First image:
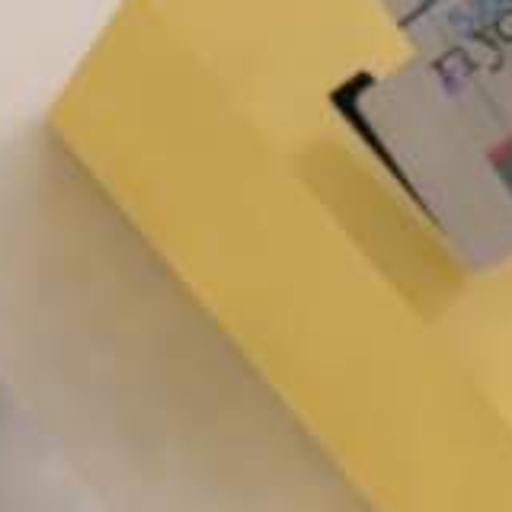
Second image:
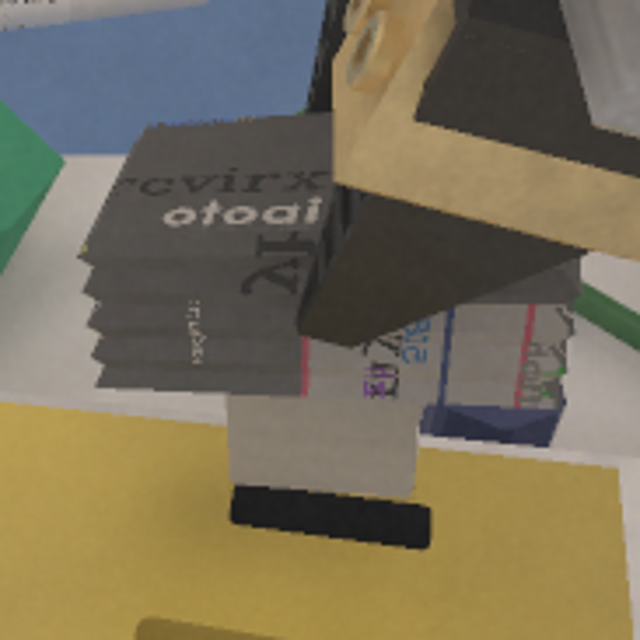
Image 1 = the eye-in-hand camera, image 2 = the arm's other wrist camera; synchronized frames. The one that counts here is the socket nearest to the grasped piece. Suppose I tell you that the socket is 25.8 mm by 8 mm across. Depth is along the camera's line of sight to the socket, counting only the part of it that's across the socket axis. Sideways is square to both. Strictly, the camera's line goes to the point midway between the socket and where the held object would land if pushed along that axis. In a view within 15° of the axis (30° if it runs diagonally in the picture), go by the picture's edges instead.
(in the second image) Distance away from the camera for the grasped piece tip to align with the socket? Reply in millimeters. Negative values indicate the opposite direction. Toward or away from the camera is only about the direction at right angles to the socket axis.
-3

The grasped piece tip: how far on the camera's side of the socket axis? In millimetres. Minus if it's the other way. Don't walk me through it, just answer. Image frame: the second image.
-3

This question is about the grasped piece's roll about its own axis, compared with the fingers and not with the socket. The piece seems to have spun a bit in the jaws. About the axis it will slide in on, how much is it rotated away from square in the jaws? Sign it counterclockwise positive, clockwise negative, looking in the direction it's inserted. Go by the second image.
-7°

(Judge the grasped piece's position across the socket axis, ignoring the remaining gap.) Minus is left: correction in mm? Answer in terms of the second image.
2 mm

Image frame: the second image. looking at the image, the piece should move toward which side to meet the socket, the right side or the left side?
the right side

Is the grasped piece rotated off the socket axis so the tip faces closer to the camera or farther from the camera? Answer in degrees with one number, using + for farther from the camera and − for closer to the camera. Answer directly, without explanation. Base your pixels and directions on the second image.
-6

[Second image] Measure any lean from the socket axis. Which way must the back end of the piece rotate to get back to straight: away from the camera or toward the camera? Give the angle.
Toward the camera, 6°

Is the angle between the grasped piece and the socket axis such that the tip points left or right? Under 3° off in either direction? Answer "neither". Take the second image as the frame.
Right

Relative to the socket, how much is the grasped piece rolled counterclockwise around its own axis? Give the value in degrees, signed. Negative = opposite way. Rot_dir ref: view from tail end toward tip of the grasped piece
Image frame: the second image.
-3

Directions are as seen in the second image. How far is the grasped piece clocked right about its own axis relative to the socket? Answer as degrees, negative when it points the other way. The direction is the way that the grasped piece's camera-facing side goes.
-3

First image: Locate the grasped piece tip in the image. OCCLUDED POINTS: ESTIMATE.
(428, 176)

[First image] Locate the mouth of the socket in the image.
(419, 166)

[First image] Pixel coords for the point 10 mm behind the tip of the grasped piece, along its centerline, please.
(484, 142)

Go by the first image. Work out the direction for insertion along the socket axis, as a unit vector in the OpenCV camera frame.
[-0.36, 0.38, 0.85]

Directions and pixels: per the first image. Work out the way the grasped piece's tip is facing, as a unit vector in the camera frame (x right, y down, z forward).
[-0.34, 0.23, 0.91]

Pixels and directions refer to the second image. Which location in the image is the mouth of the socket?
(328, 514)

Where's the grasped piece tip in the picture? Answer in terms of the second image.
(320, 478)

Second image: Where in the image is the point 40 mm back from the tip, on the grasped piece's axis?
(325, 219)

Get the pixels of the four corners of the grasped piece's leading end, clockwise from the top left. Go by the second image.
(240, 460), (410, 472), (407, 498), (234, 484)

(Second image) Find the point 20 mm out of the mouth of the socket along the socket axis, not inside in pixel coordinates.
(348, 413)

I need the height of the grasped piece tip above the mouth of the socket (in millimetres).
3 mm

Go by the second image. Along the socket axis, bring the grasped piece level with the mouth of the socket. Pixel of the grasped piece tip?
(317, 494)

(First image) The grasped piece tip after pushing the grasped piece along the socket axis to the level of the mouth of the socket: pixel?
(411, 192)
